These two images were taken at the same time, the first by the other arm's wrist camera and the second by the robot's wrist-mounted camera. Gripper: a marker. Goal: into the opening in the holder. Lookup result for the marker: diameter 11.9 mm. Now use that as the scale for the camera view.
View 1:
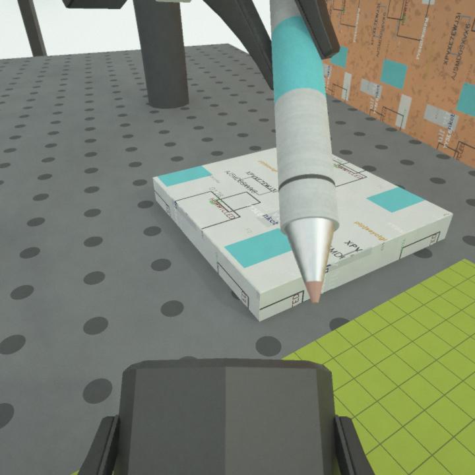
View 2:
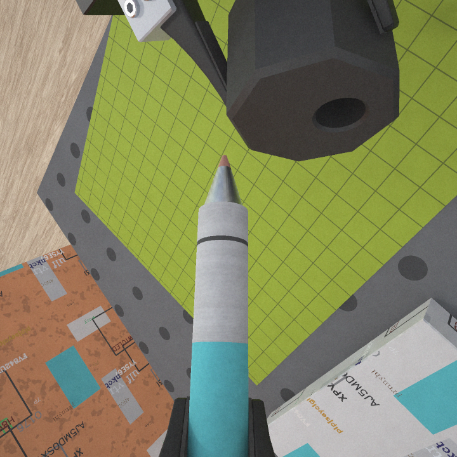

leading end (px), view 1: (315, 302)
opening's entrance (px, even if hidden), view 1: (201, 365)
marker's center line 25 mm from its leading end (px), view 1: (306, 186)
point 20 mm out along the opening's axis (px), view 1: (203, 280)
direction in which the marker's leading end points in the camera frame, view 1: [0.00, 0.93, -0.36]
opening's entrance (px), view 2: (340, 116)
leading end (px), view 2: (224, 156)
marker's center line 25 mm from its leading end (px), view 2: (222, 249)
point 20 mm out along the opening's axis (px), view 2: (347, 186)
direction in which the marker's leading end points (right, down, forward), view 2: [0.02, -0.94, 0.35]
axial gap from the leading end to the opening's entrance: 10.5 mm
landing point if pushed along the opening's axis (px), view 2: (225, 121)
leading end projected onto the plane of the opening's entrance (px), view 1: (319, 360)
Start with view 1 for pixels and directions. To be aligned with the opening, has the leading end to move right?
no
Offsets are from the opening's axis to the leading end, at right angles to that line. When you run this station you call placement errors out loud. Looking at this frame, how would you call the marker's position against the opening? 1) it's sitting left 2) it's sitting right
2
